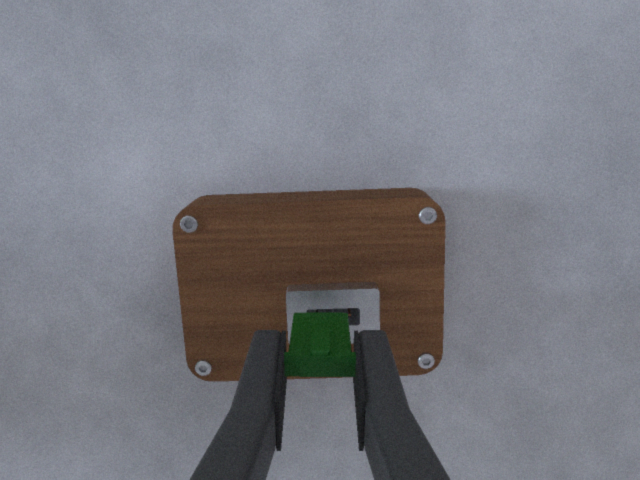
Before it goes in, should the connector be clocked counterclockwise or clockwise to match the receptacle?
counterclockwise
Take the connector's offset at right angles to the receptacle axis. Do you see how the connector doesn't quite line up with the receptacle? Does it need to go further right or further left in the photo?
It needs to go further right.
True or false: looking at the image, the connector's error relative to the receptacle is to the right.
False
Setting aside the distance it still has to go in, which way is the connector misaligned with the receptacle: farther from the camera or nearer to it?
Nearer
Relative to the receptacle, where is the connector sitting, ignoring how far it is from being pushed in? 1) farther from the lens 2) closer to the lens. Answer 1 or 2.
2
